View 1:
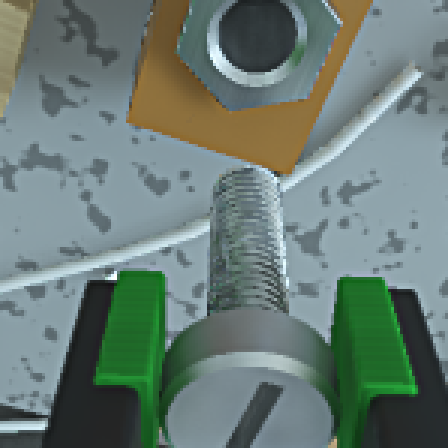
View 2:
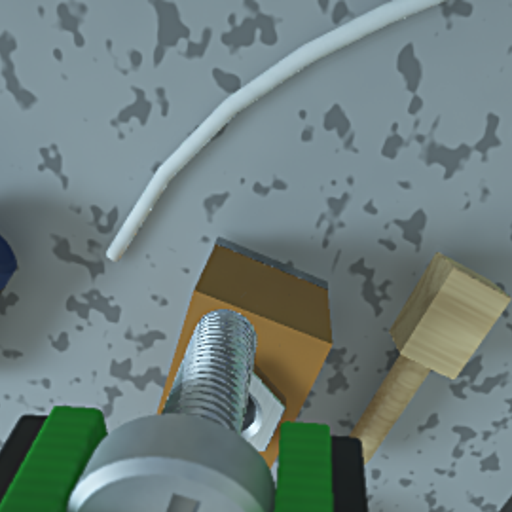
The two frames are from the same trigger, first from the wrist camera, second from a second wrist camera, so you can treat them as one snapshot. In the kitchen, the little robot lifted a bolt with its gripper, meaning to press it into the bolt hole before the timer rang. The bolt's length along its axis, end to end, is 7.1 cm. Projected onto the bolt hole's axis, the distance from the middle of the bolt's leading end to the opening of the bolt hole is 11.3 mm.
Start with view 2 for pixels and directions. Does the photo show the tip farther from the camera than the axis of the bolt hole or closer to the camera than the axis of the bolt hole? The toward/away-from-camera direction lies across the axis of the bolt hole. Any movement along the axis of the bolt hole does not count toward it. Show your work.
View 2: tip at [225, 337], bolt hole at [228, 414]
View 1: tip at [246, 194], bolt hole at [257, 39]
Let g be the gap along the axis, d the offset away from view 2's camera, and s the offset to the right in view 2
s ≈ -5.5 mm
In view 2 it looks -18.7 mm out along the axis: 0.56 g + 0.83 d + 0.03 s = -18.7
In view 1 it looks 32.3 mm out along the axis: 0.38 g - 0.88 d - 0.27 s = 32.3
Solving: g = 11.5 mm, d = -30.1 mm
=> closer

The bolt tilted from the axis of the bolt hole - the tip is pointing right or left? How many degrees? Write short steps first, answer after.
Tip at [225, 337]
50 mm back along its center line: [192, 459]
If it were straight, that would be at [192, 459]
The difference has a component of 0.0 px right
At about 5.73 px/mm, that's 0.0 / 5.73 = 0.0 mm
Its rear end leans asin(0.0 / 50) = 0° that way
=> 0°

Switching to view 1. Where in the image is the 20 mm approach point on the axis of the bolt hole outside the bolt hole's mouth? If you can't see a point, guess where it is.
[258, 81]

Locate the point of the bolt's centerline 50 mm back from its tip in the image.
[248, 341]

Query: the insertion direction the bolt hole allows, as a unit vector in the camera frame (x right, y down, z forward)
[0.03, -0.69, 0.72]

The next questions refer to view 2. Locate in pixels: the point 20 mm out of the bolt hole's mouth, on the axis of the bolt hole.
[219, 454]

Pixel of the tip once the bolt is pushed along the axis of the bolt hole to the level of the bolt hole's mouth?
[231, 319]

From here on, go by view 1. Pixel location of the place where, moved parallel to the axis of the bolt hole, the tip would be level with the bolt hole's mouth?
[246, 168]
